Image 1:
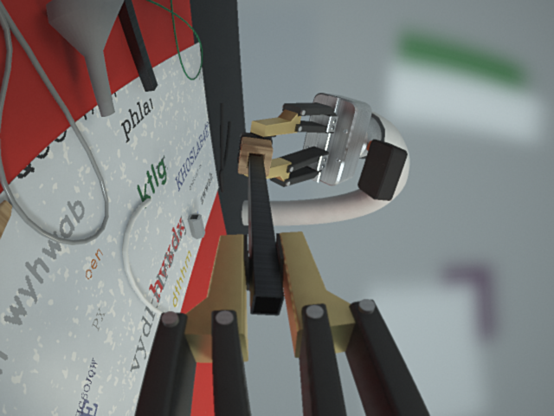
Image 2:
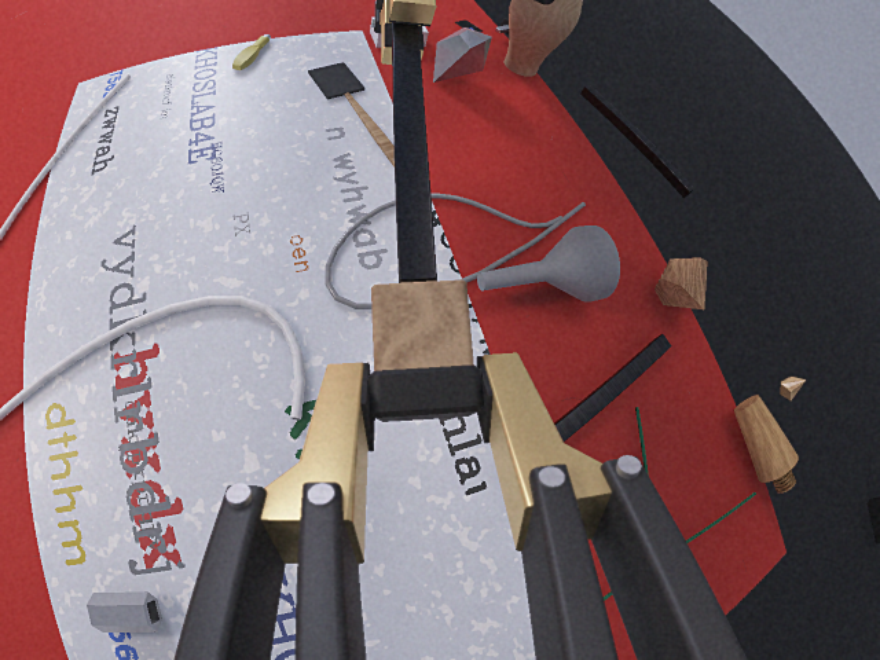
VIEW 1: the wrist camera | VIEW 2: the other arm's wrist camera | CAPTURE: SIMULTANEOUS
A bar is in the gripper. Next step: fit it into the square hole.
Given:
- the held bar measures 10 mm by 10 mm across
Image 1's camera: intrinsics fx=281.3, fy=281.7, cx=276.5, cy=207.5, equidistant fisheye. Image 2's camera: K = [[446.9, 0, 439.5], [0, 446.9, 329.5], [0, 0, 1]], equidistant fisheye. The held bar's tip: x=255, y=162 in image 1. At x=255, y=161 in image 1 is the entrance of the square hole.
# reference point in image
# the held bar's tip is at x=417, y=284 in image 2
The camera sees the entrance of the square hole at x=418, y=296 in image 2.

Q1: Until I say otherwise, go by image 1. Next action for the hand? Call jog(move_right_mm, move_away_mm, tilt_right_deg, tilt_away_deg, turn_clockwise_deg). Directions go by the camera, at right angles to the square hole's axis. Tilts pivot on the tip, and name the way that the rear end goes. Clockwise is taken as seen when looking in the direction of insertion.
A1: jog(-0.1, 0.0, 0, 0, 0)
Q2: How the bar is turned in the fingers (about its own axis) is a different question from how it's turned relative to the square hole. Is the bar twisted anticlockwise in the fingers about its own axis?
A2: No
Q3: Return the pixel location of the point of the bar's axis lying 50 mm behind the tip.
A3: x=257, y=193
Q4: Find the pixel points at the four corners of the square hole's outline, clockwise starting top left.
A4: x=249, y=153, x=263, y=155, x=261, y=168, x=247, y=167
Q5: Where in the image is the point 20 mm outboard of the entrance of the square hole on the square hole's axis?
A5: x=256, y=171
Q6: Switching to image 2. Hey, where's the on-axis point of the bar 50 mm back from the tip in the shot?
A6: x=409, y=136
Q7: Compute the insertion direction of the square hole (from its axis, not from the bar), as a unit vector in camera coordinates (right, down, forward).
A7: [0.07, 0.97, -0.24]
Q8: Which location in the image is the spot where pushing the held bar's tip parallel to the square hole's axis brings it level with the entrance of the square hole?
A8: x=418, y=296
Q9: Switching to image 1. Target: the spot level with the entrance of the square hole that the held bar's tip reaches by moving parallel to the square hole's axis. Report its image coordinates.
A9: x=255, y=161
